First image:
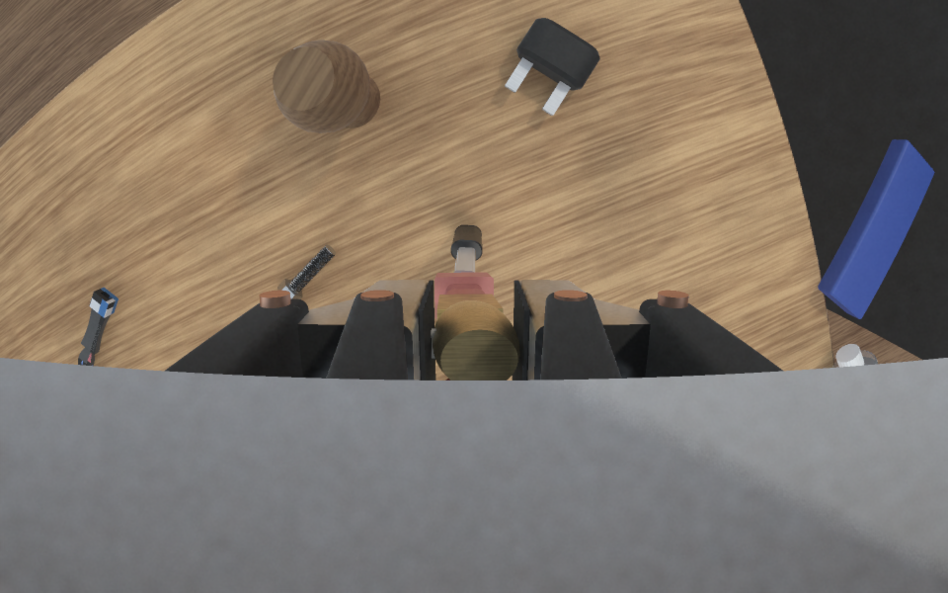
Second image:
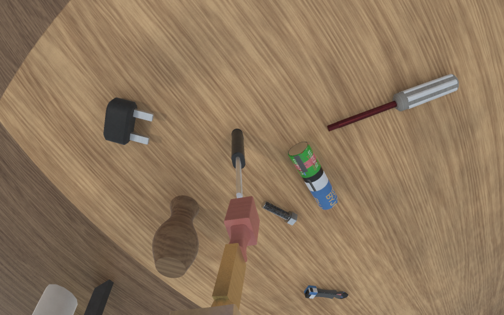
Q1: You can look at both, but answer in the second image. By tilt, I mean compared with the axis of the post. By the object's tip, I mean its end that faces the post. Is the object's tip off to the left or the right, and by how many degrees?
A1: The right, 9°

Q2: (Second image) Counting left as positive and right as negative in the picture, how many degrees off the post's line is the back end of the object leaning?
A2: 9°

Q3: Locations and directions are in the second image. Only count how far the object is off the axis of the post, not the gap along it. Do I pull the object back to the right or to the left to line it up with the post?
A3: left

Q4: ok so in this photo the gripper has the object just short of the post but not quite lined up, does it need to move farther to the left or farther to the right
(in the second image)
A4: farther to the left

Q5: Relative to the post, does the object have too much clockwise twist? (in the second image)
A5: No.

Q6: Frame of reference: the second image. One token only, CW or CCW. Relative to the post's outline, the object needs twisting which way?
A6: CW

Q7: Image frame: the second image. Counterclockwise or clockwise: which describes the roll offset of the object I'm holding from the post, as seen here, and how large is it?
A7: Counterclockwise, 3°.
